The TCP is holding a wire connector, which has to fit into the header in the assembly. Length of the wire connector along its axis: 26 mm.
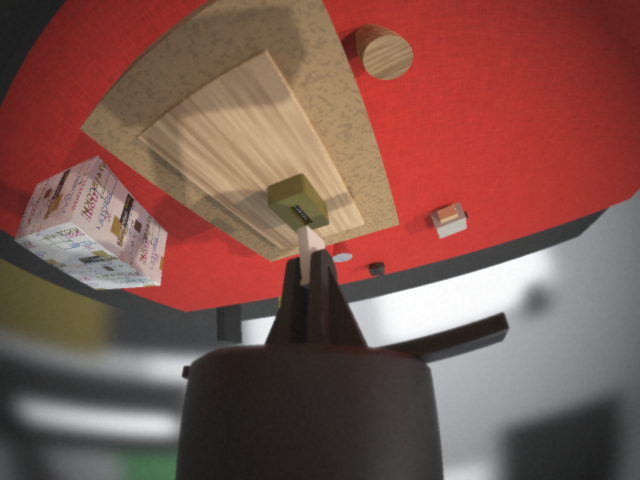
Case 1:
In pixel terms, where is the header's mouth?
(300, 215)

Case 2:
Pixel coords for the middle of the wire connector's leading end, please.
(311, 235)

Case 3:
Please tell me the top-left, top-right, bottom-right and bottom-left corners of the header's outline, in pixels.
(287, 208), (297, 204), (313, 222), (303, 225)

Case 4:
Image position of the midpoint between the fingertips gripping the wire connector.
(312, 258)

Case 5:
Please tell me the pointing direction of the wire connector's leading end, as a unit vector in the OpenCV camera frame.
[-0.12, -0.88, 0.46]

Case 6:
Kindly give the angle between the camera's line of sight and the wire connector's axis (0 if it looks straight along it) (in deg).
61.3°

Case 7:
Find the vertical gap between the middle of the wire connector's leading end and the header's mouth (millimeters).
13 mm

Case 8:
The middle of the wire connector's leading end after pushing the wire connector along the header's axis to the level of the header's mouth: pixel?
(308, 210)

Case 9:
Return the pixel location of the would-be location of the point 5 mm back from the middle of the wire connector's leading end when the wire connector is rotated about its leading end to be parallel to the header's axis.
(312, 245)

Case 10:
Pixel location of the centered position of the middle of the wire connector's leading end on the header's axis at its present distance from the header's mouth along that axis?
(303, 239)

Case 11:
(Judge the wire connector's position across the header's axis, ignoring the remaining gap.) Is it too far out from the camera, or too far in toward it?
Too far in toward the camera, 4 mm.

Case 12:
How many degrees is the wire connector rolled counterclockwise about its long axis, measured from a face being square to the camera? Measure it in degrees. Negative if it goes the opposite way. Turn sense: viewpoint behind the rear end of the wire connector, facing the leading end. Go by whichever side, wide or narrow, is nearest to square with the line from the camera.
23.2

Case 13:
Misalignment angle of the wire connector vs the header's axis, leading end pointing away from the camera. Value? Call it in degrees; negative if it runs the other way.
0.0

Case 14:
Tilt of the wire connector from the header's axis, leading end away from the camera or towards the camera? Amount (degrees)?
0.0°
